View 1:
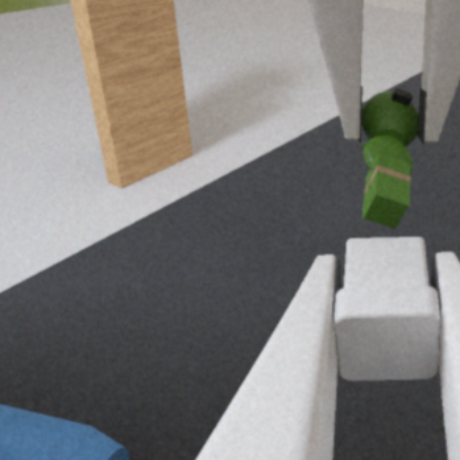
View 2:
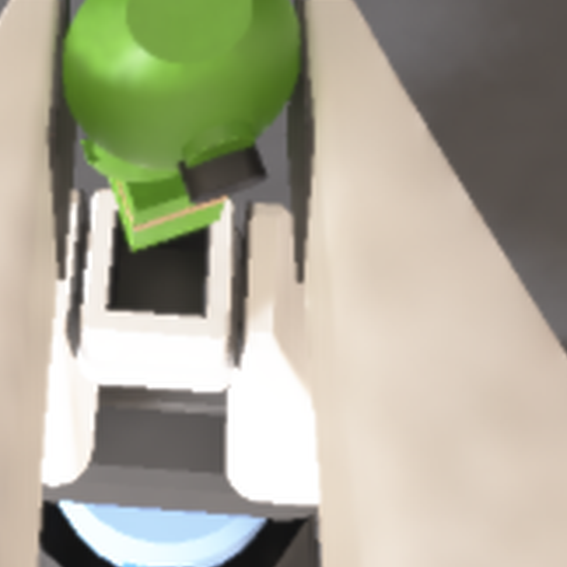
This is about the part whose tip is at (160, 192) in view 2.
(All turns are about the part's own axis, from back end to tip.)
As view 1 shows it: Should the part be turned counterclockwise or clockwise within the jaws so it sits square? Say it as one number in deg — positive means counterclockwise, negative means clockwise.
20

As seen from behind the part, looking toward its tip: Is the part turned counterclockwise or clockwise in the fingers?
counterclockwise

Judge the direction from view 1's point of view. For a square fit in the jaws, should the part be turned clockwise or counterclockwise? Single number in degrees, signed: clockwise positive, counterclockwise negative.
-20

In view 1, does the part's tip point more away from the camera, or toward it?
toward
